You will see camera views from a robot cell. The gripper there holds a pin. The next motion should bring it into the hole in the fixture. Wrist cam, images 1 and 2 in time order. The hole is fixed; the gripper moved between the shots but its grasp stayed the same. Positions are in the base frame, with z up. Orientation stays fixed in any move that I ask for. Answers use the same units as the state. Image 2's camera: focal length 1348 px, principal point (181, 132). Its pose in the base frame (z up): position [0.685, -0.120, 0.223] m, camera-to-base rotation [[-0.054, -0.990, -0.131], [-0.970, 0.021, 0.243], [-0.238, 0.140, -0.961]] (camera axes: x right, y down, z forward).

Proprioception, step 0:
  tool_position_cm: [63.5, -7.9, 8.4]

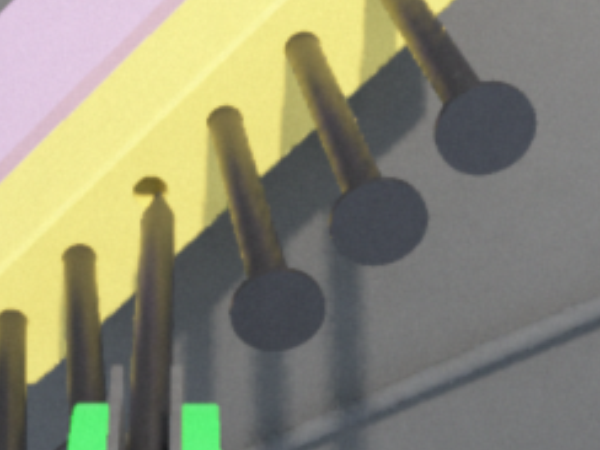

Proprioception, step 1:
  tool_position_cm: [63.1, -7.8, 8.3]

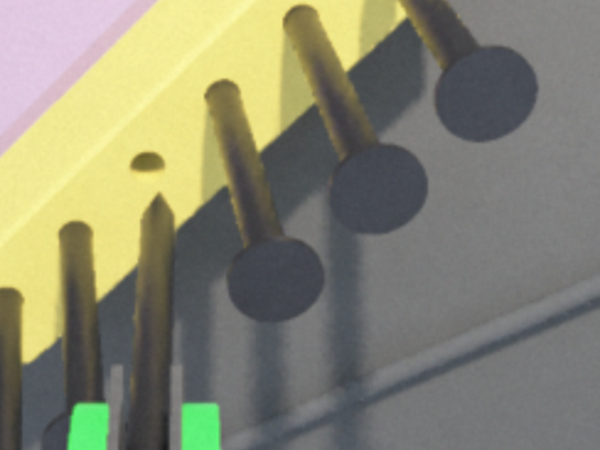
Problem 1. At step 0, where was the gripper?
[63.5, -7.9, 8.4]

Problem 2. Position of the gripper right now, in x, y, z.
[63.1, -7.8, 8.3]
